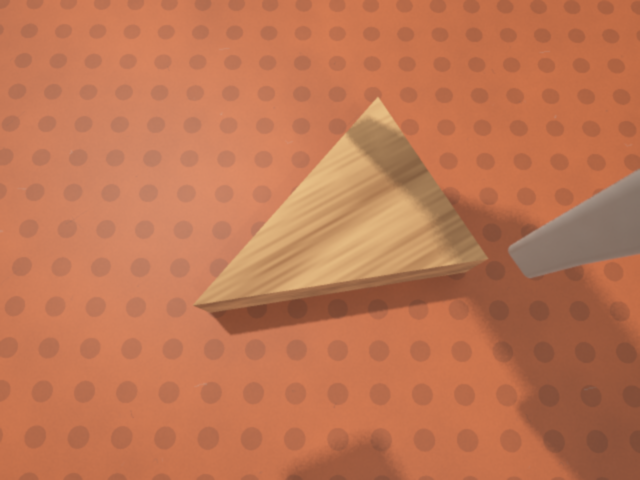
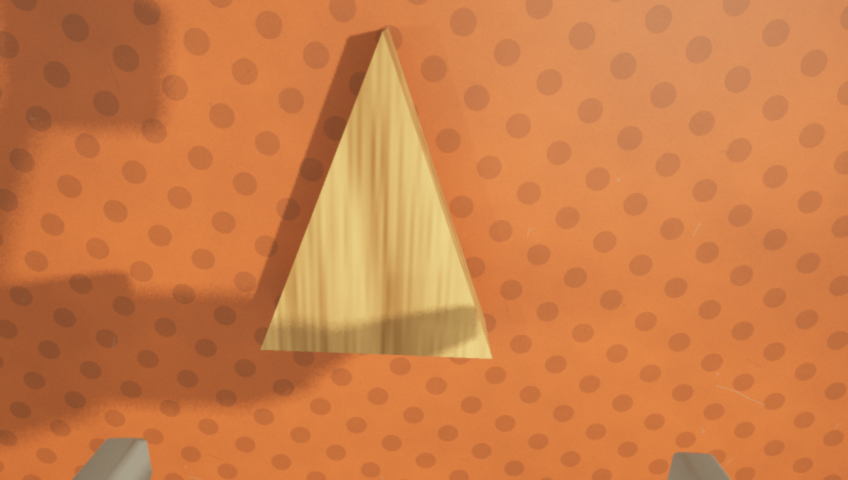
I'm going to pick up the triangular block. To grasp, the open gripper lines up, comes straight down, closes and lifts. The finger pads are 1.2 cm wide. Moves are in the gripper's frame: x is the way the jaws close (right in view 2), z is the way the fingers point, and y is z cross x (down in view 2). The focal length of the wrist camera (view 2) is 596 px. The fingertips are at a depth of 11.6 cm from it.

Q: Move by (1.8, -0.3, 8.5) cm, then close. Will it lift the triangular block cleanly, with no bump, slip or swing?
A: No.
